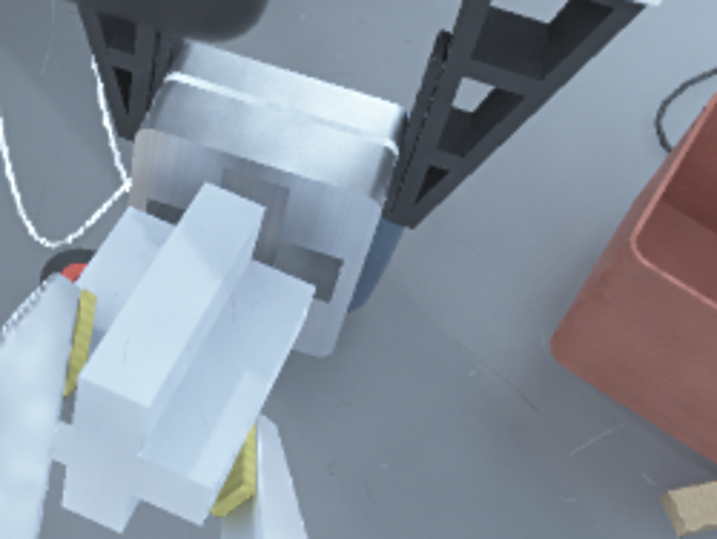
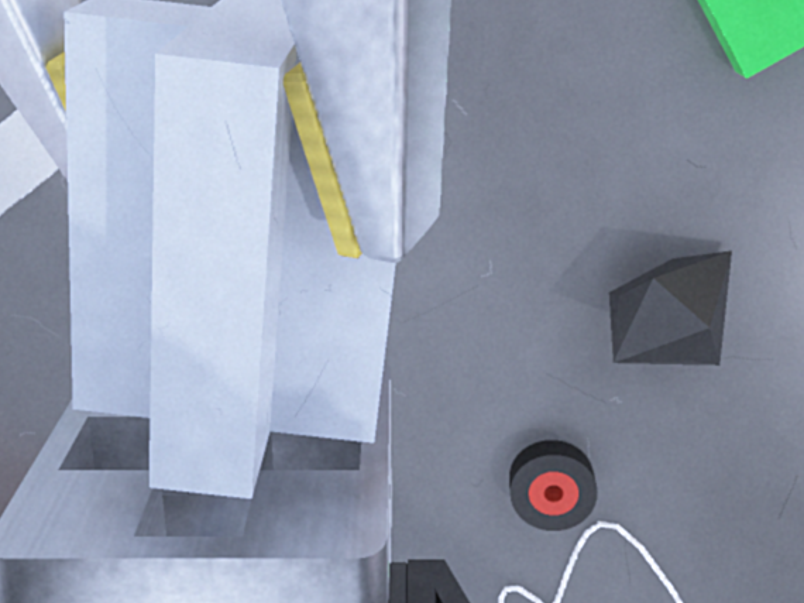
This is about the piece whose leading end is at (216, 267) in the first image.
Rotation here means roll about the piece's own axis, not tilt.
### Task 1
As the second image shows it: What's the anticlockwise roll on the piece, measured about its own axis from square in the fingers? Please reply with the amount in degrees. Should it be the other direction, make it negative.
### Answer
32.1

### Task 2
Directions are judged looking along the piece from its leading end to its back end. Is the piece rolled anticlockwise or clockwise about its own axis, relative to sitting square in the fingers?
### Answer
clockwise
